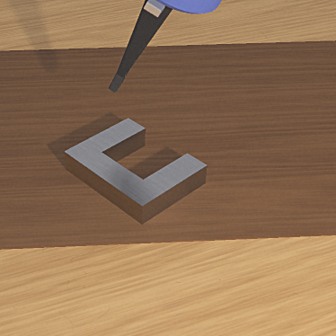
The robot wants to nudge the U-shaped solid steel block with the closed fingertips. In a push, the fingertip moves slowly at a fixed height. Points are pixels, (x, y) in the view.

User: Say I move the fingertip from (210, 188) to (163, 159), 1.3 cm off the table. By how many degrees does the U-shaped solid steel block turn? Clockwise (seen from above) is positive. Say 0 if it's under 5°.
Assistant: -24
